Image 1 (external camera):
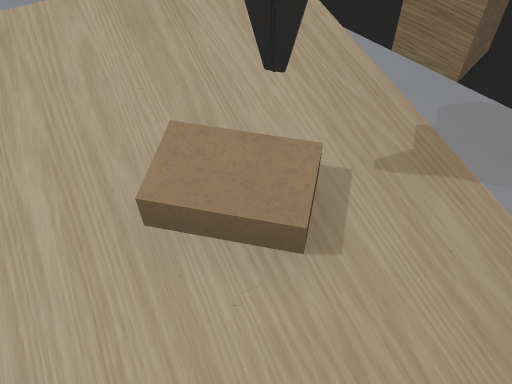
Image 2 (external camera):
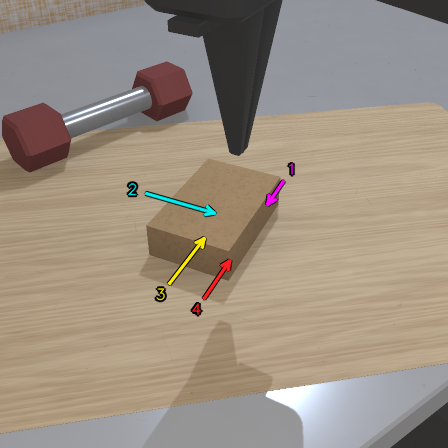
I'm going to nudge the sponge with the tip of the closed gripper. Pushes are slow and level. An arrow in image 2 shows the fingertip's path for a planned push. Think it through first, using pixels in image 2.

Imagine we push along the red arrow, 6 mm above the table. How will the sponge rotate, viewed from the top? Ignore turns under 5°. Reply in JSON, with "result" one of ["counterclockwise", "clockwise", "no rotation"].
Center of mass: [217, 214]
Path: [204, 298] to [229, 261]
Looking along the push, its line passes 27 mm right of the center of mass.
Pushing on the right turns it counterclockwise.
Answer: {"result": "counterclockwise"}
